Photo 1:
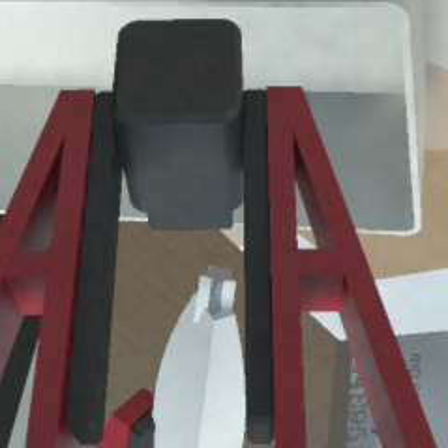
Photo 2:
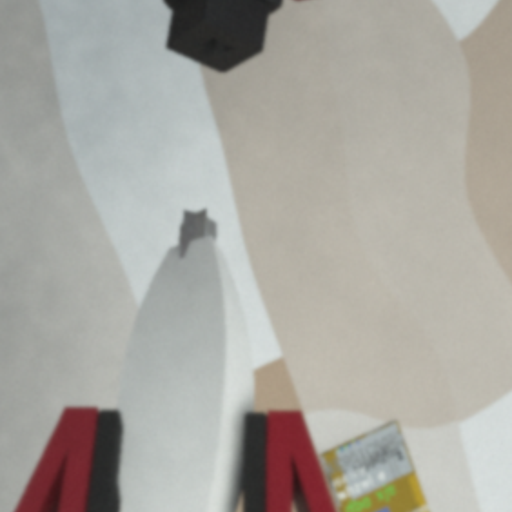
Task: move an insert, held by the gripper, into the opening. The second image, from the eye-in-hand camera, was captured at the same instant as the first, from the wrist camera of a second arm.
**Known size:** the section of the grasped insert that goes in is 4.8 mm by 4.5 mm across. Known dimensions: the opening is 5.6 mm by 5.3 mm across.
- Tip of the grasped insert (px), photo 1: [218, 274]
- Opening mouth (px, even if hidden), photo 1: [192, 191]
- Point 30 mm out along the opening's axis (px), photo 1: [205, 303]
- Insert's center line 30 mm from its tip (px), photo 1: [194, 437]
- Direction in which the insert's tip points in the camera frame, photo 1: [0.12, -0.90, -0.41]
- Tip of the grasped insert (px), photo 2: [197, 219]
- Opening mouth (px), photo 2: [213, 48]
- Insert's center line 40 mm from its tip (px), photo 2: [179, 504]
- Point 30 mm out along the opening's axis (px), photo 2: [176, 270]
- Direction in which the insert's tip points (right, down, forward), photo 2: [0.05, -0.80, 0.59]
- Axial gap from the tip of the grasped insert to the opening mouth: 23 mm
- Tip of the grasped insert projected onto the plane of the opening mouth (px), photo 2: [224, 56]
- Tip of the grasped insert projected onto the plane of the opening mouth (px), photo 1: [210, 186]

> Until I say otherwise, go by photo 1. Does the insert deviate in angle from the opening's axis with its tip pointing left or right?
Right

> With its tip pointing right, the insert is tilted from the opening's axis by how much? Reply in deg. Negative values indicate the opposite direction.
11

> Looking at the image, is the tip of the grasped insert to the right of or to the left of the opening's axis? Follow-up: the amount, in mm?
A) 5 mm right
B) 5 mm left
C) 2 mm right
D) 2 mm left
C

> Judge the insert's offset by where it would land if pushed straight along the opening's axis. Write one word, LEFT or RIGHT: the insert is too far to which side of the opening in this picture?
RIGHT

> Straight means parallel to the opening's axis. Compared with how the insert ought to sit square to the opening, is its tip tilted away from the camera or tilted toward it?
Away from the camera

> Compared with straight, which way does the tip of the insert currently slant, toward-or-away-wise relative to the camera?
Away from the camera

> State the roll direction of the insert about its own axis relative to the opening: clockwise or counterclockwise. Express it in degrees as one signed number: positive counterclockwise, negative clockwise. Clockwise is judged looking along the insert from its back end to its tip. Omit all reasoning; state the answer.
-28

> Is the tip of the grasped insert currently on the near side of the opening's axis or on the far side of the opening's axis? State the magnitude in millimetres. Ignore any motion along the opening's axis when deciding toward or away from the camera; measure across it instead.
0 mm

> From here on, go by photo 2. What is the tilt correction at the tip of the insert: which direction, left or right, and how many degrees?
Right, 4°

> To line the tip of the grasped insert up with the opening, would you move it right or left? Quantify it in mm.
Left, 2 mm

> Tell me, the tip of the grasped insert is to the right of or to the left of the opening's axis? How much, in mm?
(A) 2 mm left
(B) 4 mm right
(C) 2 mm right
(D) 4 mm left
C
